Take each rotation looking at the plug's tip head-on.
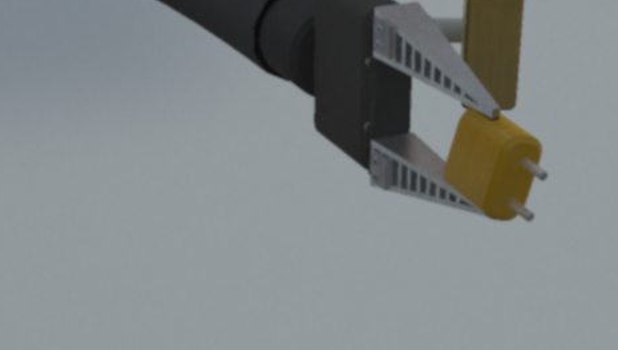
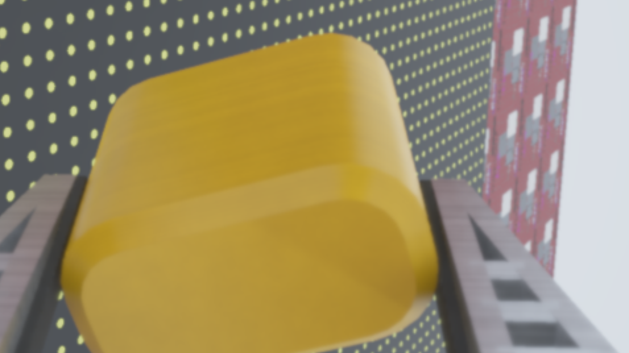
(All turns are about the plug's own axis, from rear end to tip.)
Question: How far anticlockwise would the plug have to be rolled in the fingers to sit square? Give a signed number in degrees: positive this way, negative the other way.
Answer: 16
